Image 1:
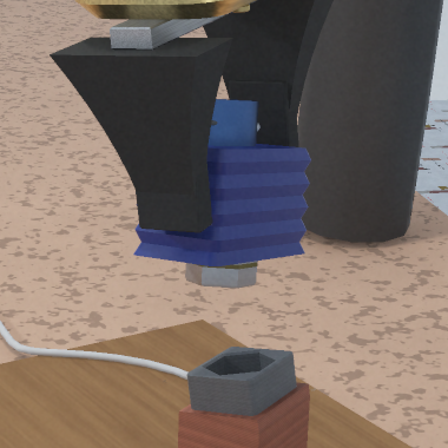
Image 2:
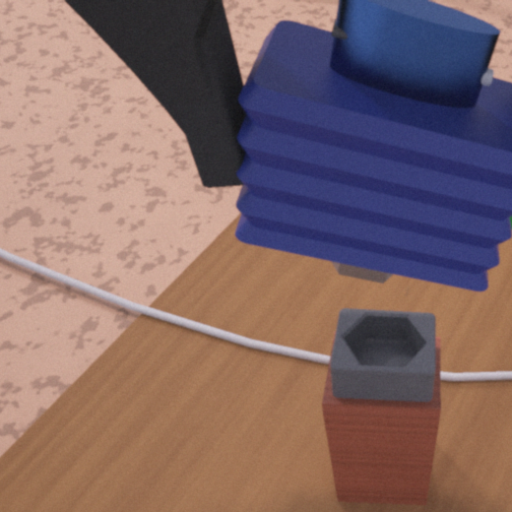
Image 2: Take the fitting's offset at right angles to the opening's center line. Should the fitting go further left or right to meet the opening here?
right

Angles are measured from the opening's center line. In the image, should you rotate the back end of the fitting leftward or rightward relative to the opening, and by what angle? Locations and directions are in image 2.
Leftward, 11°

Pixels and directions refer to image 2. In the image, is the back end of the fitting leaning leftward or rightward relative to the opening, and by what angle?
Rightward, 11°

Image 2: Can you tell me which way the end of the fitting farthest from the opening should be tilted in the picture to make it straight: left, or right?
Left

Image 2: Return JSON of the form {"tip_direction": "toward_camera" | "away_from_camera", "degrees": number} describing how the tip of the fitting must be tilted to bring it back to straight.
{"tip_direction": "toward_camera", "degrees": 6}

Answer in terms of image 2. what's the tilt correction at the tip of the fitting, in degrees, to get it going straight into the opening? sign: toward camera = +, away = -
+6°
